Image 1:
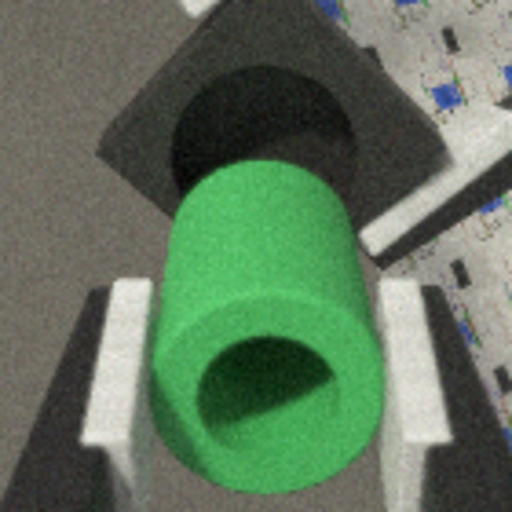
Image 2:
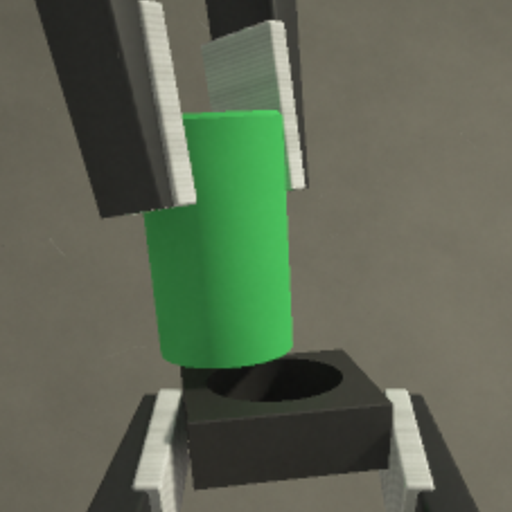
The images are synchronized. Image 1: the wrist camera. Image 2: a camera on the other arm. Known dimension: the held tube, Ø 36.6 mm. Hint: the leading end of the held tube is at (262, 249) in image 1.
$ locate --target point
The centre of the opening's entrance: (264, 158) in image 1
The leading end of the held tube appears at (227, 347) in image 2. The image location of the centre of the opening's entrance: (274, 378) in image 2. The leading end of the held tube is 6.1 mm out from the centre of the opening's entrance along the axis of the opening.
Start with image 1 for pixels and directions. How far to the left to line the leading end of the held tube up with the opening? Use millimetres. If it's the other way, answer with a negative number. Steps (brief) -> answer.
Tip at (262, 249), opening at (264, 158)
Gap along the axis ≈ 6.1 mm
Pushed straight in, it lands at (262, 237)
Its miss has a component of 1.5 px to the left
Scale that way ≈ 5.01 px/mm
Offset = 1.5 / 5.01 = 0.3 mm
Answer: -0.3

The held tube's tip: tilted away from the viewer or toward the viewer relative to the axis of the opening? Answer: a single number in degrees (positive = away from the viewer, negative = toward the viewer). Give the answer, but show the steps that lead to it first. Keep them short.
Tip at (262, 249)
50 mm back along its center line: (267, 370)
If it were straight, that would be at (261, 369)
The difference has a component of 0.2 px away from the viewer
At about 5.52 px/mm, that's 0.2 / 5.52 = 0.0 mm
Its tail end leans asin(0.0 / 50) = 0° that way
Answer: 0

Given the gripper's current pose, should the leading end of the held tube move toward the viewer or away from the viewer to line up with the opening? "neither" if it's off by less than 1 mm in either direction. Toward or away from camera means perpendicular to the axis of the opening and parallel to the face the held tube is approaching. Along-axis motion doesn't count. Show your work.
Image 1: tip at (262, 249), opening at (264, 158)
Image 2: tip at (227, 347), opening at (274, 378)
Let g be the gap along the axis, d the offset away from image 1's camera, and s the offset to the right in image 1
s ≈ -0.3 mm
In image 1 it looks 17.7 mm out along the axis: 0.31 g + 0.95 d = 17.7
In image 2 it looks 9.1 mm out along the axis: 0.95 g + 0.2 d - 0.25 s = 9.1
Solving: g = 6.0 mm, d = 16.7 mm
Answer: toward
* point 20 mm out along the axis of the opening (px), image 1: (264, 193)
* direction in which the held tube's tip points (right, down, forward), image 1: [-0.03, -0.46, 0.89]
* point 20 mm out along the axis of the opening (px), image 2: (271, 304)
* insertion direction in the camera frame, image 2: [0.04, 0.92, 0.40]
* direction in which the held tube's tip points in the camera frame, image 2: [0.05, 0.91, 0.41]
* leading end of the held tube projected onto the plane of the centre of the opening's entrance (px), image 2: (228, 368)

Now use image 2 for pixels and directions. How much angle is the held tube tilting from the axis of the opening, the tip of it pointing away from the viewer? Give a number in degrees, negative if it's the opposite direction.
1
